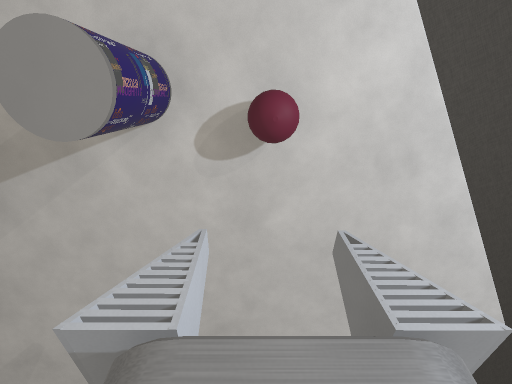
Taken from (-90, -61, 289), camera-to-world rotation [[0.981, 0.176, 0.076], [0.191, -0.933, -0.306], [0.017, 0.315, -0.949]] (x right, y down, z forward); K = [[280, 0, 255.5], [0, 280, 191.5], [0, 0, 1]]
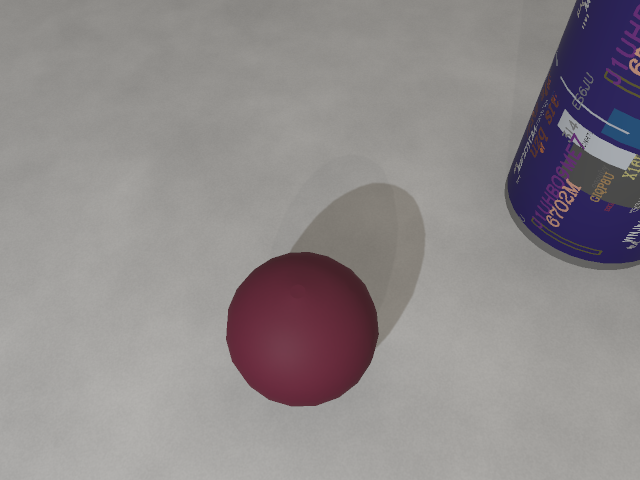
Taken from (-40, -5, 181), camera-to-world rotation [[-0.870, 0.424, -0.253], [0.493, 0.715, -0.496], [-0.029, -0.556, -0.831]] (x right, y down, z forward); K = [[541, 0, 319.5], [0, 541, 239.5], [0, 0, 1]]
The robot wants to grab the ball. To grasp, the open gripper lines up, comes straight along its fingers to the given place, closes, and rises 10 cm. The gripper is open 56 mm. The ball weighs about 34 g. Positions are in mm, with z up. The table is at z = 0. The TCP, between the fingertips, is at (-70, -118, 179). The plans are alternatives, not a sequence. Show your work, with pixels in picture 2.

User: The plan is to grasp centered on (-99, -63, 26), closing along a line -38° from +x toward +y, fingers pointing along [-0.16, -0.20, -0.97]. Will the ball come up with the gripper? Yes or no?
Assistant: Open fingertips: (319, 290) and (496, 312)
Their height above the table: 26 mm
Way in: a finger hits the ball at (305, 293).
Answer: No

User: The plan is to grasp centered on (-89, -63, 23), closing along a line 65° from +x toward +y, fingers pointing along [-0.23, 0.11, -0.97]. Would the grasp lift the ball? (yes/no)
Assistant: Open fingertips: (368, 247) and (393, 408)
Their height above the table: 23 mm
Way in: clear.
The fingers overlap it by 24 mm from their tips.
They meet a corner or a slope.
That's too steep for friction to hold.
Answer: no

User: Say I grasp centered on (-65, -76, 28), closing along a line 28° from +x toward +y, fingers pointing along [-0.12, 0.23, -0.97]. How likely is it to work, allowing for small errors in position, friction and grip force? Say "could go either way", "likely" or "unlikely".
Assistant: Open fingertips: (238, 388) and (340, 248)
Their height above the table: 28 mm
Way in: clear.
The fingers overlap it by 18 mm from their tips.
Width at the pads: 45 mm
Once gripped, the pads press on it about 10° from head-on.
Weight: about 34 g
Center of mass: (302, 327)
The pads can hold that.
Answer: likely
